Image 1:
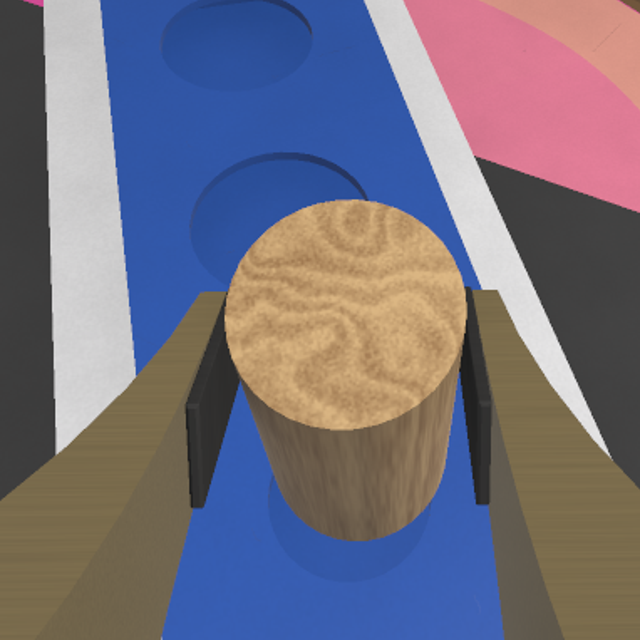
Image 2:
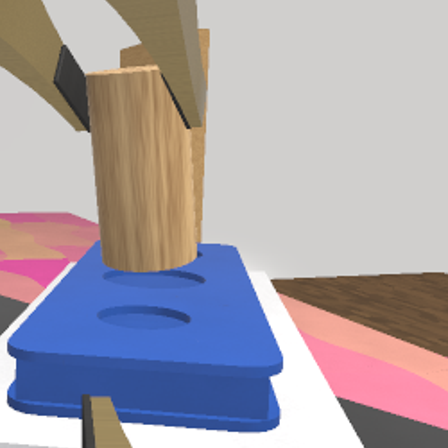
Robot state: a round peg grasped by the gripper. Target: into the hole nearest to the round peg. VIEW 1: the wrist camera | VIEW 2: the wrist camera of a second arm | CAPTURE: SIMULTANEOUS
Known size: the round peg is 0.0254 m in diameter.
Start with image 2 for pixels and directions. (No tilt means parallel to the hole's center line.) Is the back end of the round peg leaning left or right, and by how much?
Left, 6°

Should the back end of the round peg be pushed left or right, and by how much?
Right, 6°

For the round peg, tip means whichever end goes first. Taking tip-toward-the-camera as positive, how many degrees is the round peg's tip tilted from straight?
-8 degrees

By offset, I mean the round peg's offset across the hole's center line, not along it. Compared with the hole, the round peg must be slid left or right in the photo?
Left

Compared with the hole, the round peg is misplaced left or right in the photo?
Right

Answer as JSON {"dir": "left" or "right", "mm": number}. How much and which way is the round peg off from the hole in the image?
{"dir": "right", "mm": 1.0}
